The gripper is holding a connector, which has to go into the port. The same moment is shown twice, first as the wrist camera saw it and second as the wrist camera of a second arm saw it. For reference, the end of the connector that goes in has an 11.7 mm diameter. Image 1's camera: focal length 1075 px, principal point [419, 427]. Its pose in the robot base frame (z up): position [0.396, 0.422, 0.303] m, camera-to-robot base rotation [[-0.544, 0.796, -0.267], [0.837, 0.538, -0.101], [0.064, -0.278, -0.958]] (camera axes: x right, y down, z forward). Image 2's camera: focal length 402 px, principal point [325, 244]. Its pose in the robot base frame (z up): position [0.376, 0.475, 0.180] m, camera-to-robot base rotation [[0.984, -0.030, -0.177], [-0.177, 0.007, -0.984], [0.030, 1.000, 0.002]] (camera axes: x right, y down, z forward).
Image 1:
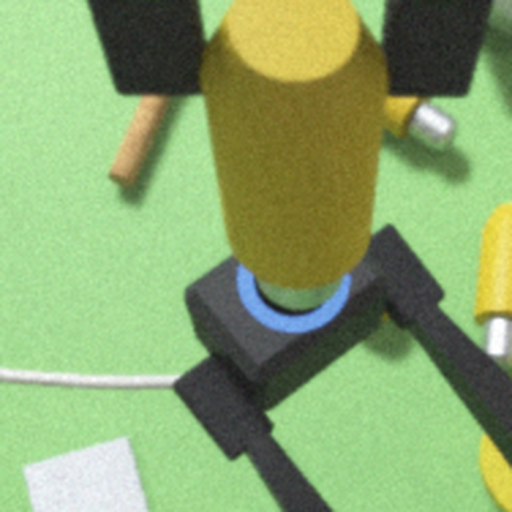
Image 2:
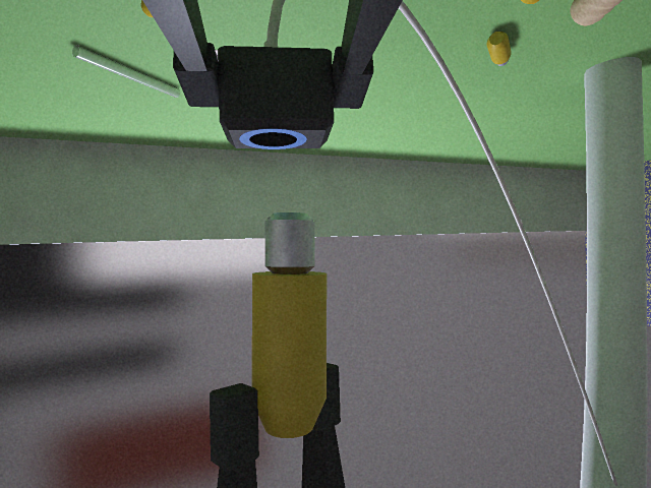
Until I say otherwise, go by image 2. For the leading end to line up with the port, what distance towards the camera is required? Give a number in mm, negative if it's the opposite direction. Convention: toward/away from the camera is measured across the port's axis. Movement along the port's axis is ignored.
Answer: -6.2
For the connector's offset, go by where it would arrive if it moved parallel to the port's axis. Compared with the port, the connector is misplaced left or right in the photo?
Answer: Right
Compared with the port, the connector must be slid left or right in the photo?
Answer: Left
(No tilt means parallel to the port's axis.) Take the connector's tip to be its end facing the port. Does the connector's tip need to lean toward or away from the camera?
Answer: It needs to lean away from the camera.
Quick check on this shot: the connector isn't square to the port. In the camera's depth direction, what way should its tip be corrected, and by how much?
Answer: Away from the camera, 2°
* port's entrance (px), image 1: [293, 279]
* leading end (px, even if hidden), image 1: [300, 273]
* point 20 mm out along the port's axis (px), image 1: [291, 222]
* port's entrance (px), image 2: [273, 139]
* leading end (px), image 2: [290, 213]
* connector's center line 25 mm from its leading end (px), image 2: [289, 320]
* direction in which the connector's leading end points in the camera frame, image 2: [0.00, -1.00, 0.01]
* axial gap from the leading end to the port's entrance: 19.6 mm
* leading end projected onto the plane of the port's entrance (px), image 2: [287, 131]
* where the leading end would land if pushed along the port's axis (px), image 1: [301, 323]
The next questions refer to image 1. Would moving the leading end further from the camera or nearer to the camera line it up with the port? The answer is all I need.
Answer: further
